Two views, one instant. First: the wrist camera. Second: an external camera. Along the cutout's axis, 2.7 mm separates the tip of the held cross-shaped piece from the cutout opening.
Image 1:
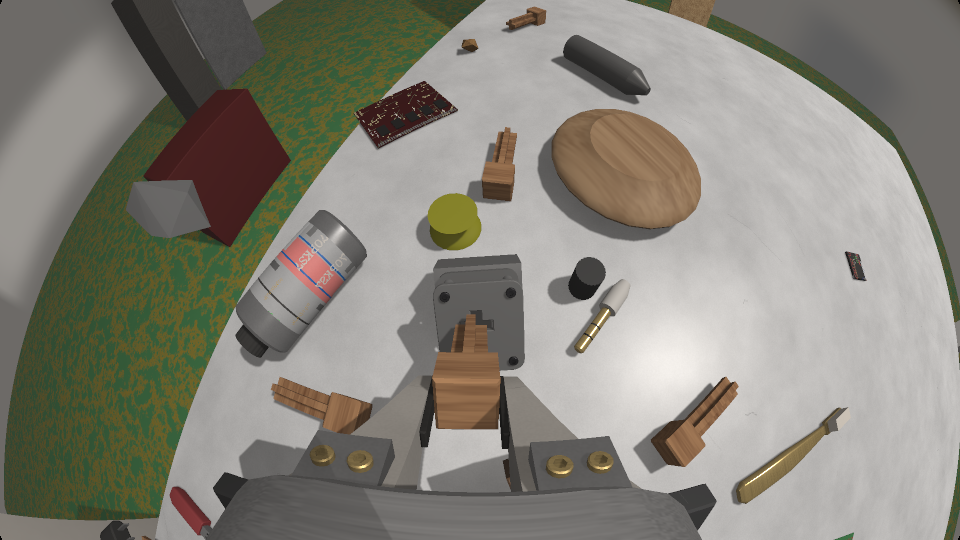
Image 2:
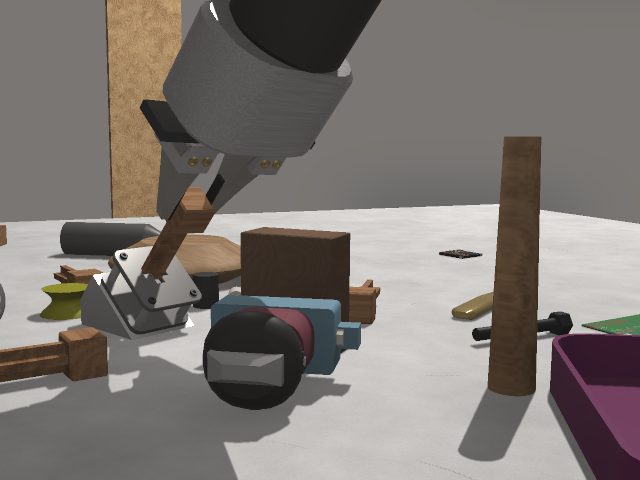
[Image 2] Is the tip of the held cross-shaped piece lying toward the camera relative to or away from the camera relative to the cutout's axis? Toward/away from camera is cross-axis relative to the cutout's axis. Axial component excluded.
Toward
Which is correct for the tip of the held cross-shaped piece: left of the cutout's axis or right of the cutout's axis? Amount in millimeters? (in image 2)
2 mm left
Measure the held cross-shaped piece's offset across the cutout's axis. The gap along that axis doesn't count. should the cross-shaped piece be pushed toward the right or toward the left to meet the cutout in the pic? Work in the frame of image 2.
toward the right
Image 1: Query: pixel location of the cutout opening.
(476, 326)
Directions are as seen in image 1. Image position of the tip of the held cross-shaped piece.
(471, 328)
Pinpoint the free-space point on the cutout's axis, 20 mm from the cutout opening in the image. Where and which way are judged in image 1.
(476, 346)
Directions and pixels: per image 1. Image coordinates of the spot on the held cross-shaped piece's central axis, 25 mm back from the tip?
(469, 355)
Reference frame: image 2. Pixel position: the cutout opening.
(154, 272)
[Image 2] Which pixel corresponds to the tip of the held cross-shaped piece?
(153, 270)
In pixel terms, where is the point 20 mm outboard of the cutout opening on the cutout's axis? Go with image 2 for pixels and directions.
(168, 249)
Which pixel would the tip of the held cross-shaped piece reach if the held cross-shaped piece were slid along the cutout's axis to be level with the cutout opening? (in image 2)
(151, 273)
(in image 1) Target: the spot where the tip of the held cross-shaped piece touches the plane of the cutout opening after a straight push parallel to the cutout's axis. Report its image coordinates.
(471, 326)
